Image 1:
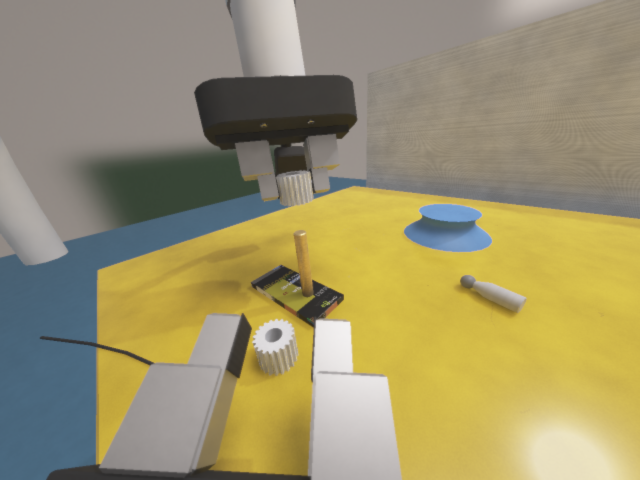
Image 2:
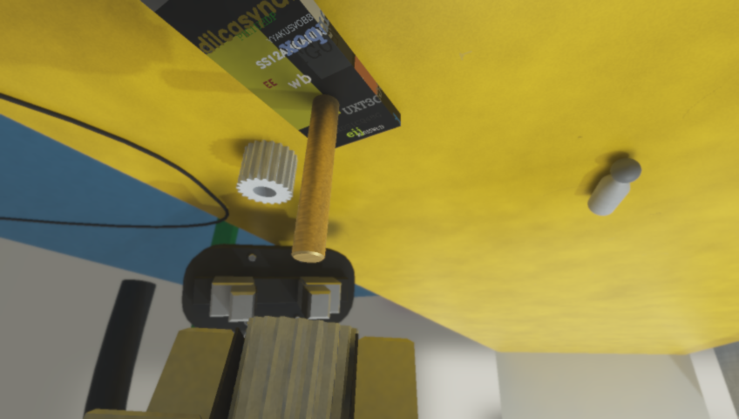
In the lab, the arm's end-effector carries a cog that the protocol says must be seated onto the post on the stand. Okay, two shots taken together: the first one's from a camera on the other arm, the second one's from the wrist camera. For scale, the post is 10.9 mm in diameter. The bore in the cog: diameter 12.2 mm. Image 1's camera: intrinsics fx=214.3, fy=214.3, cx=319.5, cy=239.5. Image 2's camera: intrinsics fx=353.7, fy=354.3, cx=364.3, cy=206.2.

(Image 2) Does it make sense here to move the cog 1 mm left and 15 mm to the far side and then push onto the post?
Not yet. Swing the cog's back end 2.1° right, pivoting on its leading end. Then make that move, and slide it straight on.
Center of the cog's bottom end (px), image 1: [297, 200]
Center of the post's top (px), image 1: [299, 232]
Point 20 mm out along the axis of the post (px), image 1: [296, 209]
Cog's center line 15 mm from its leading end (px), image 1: [294, 183]
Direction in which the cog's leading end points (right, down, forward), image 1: [0.12, 0.89, 0.44]
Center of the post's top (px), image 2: [307, 258]
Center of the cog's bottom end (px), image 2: [304, 325]
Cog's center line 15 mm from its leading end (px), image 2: [295, 388]
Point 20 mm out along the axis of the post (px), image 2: [300, 321]
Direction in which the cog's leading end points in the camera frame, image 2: [0.08, -0.90, 0.43]
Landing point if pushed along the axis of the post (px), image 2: [313, 243]
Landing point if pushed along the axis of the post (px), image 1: [300, 225]
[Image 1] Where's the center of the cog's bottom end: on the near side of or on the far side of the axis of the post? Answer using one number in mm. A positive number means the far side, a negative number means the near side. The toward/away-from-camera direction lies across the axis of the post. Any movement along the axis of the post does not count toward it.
15
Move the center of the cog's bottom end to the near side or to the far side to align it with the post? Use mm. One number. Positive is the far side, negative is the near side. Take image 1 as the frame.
-15
